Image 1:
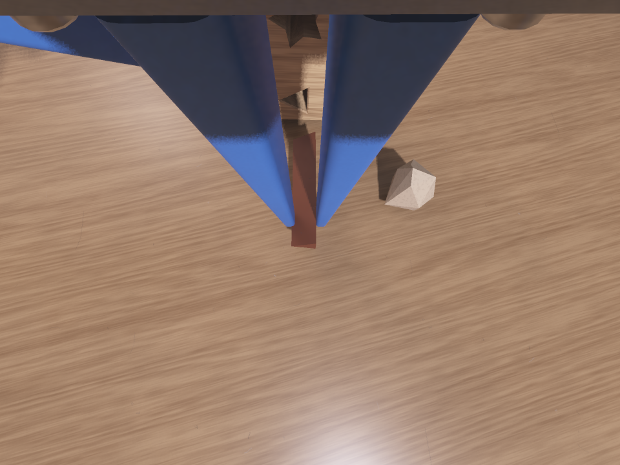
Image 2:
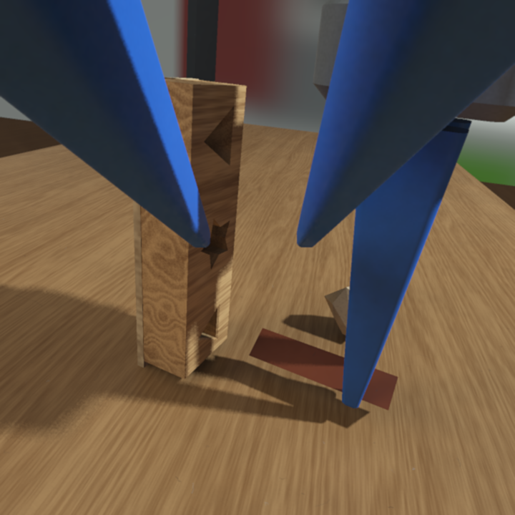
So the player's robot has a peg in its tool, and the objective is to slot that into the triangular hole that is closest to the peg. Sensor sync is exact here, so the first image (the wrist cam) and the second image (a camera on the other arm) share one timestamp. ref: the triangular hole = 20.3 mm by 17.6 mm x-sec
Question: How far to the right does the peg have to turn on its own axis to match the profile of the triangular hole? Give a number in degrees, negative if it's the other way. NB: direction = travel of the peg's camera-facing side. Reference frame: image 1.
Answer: 3

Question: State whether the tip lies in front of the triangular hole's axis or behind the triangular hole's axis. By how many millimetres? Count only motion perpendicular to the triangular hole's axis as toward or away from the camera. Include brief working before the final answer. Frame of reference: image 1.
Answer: Image 1: tip at (307,139), triangular hole at (298,101)
Image 2: tip at (257,345), triangular hole at (212,327)
Let g be the gap along the axis, d the offset away from image 1's camera, and s the offset to the right in image 1
s ≈ 6.4 mm
In image 1 it looks 21.6 mm out along the axis: 0.75 g + 0.66 d - 0.02 s = 21.6
In image 2 it looks 0.3 mm across the axis (down is positive): 0.78 d - 0.63 s = 0.3
Solving: g = 24.1 mm, d = 5.6 mm
So: Behind, 5.6 mm

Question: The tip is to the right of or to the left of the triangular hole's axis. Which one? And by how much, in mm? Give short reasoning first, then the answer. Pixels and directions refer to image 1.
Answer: Tip at (307,139), triangular hole at (298,101)
Gap along the axis ≈ 24.1 mm
Pushed straight in, it lands at (308,107)
Its miss has a component of 9.7 px to the right
Scale that way ≈ 1.52 px/mm
Offset = 9.7 / 1.52 = 6.4 mm
So: Right, 6.4 mm
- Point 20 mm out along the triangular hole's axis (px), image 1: (298,128)
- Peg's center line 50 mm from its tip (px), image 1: (307,213)
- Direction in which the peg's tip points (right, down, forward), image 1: [0.00, -0.97, 0.23]
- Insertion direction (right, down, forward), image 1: [0.00, -0.97, 0.23]
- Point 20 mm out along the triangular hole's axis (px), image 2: (245,340)
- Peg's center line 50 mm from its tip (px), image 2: (350,380)
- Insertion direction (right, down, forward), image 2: [-0.89, -0.26, 0.37]
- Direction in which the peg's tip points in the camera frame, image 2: [-0.89, -0.26, 0.37]
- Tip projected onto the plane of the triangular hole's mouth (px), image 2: (217,330)

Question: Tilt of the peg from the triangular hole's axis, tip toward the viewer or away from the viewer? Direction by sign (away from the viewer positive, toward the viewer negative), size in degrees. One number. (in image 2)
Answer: 0
